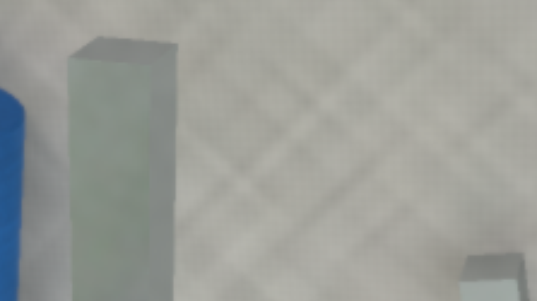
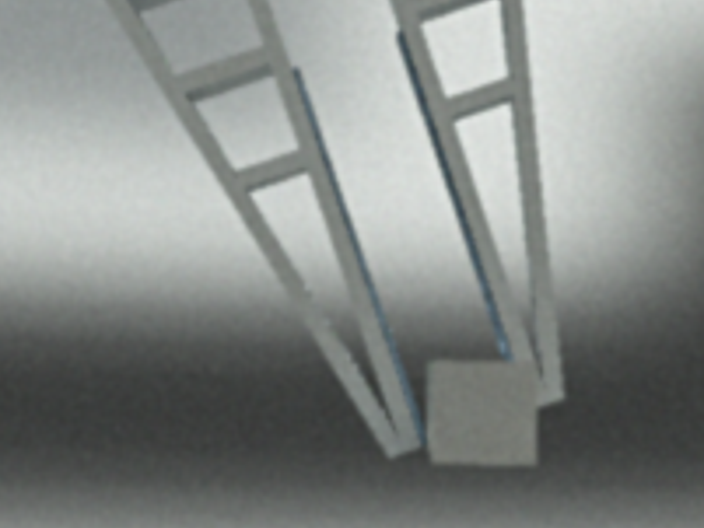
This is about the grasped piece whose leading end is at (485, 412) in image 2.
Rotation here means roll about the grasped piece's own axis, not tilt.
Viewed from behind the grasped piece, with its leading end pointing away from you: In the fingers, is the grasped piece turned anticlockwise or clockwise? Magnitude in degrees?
20° anticlockwise

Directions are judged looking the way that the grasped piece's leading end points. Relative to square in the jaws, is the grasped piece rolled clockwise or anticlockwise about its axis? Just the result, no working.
Anticlockwise

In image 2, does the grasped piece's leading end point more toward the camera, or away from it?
Toward
